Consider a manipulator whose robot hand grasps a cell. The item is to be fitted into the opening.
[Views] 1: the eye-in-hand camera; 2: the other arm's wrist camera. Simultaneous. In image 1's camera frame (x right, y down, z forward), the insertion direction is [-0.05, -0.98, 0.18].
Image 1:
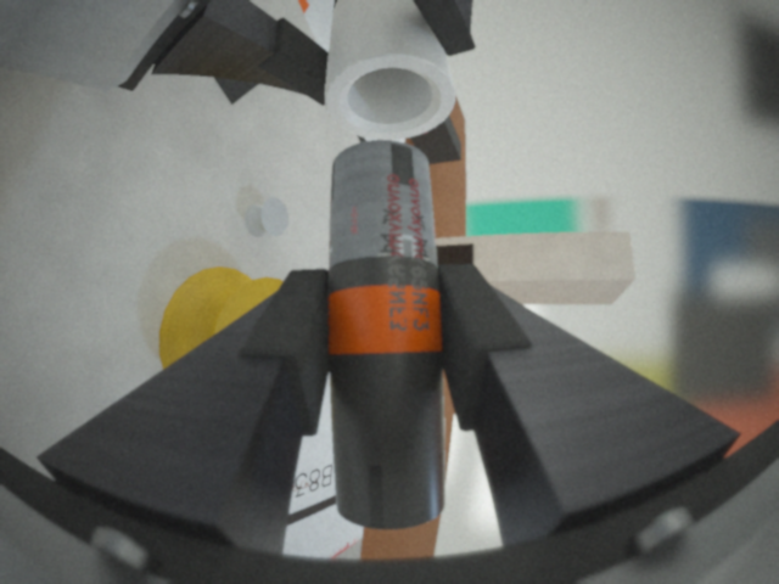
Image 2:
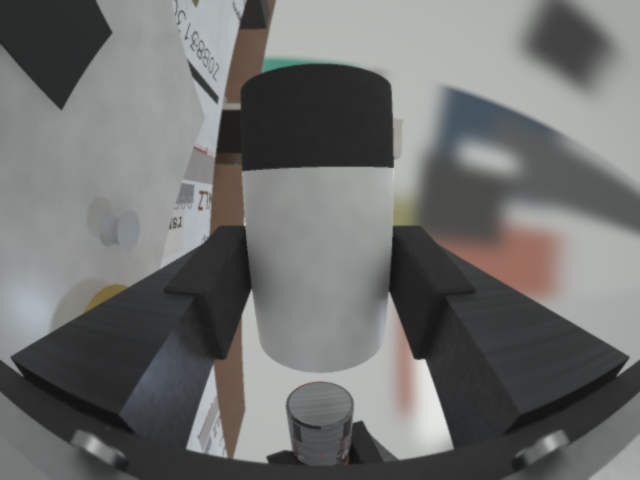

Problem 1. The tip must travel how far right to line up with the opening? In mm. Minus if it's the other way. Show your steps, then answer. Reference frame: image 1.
Tip at (380, 167), opening at (390, 103)
Gap along the axis ≈ 23.5 mm
Pushed straight in, it lands at (376, 92)
Its miss has a component of 13.4 px left
Scale that way ≈ 3.89 px/mm
Offset = 13.4 / 3.89 = 3.4 mm
So: 3.4
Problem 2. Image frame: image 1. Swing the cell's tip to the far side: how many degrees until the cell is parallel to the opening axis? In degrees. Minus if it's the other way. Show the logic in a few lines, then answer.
Tip at (380, 167)
50 mm back along its center line: (387, 409)
If it were straight, that would be at (392, 408)
The difference has a component of 1.0 px to the near side
At about 0.96 px/mm, that's 1.0 / 0.96 = 1.0 mm
Its rear end leans asin(1.0 / 50) = 1° that way, so its tip points to the far side
So: -1
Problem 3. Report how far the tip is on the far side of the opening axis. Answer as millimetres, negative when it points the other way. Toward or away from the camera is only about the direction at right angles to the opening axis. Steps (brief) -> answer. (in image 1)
Image 1: tip at (380, 167), opening at (390, 103)
Image 2: tip at (319, 402), opening at (321, 332)
Let g be the gap along the axis, d the offset away from image 1's camera, and s the offset to the right in image 1
s ≈ -3.5 mm
In image 1 it looks 13.9 mm out along the axis: 0.73 g + 0.68 d + 0.02 s = 13.9
In image 2 it looks 22.6 mm out along the axis: 0.83 g - 0.51 d - 0.25 s = 22.6
Solving: g = 23.4 mm, d = -4.6 mm
So: -4.6
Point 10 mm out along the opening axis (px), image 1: (392, 131)
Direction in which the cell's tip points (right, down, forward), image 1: [-0.03, -0.98, 0.20]
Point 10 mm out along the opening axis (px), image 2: (322, 359)
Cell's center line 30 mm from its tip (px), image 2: (321, 451)
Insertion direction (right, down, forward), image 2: [-0.02, -0.97, -0.25]
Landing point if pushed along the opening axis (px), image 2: (317, 344)
